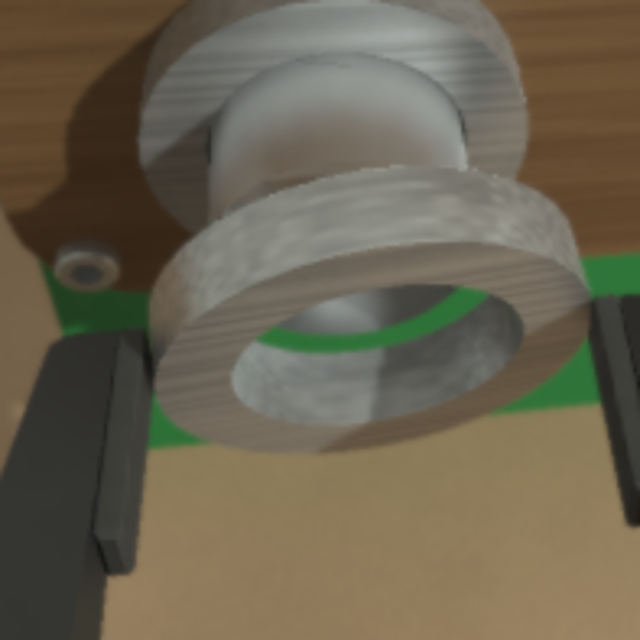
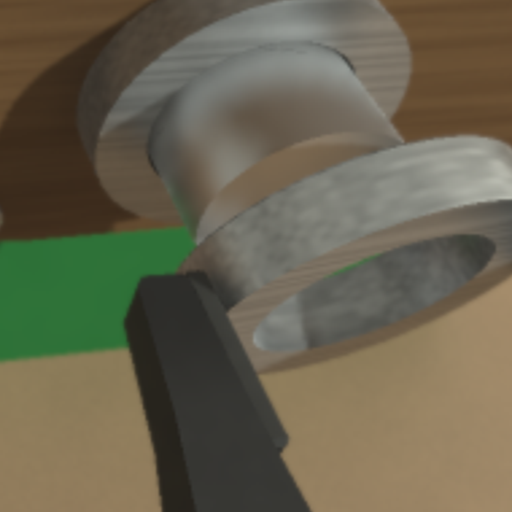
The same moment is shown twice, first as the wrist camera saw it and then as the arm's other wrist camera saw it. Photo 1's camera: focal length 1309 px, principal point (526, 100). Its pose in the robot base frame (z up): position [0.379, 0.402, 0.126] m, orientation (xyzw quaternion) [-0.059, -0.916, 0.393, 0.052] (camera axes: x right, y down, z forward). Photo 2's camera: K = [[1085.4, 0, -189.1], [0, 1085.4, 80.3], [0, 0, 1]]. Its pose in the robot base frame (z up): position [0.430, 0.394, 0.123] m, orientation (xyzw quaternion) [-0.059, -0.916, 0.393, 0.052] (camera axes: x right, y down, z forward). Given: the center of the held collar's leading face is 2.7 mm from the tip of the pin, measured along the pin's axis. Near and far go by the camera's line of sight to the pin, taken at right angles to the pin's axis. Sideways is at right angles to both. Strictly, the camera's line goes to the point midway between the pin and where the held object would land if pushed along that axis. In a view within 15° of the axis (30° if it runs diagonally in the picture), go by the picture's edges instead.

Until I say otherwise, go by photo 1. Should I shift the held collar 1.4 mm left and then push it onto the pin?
Not yet. Tilt the held collar's back end 5.1° left and 9.3° toward the camera, pivoting on its leading end. Then make that move, and slide it straight on.
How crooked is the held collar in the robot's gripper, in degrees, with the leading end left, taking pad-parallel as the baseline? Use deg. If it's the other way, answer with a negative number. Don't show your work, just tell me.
6.5
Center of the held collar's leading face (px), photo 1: (368, 285)
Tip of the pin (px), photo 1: (345, 253)
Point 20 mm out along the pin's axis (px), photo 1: (362, 523)
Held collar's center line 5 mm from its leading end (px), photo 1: (380, 352)
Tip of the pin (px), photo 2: (305, 209)
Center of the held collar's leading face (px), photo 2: (335, 235)
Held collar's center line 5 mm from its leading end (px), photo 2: (367, 291)
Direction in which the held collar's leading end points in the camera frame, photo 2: [-0.23, -0.78, 0.58]
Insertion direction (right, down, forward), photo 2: [-0.15, -0.68, 0.71]
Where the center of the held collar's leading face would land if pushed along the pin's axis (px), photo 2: (319, 209)
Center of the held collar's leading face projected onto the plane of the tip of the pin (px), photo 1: (365, 254)
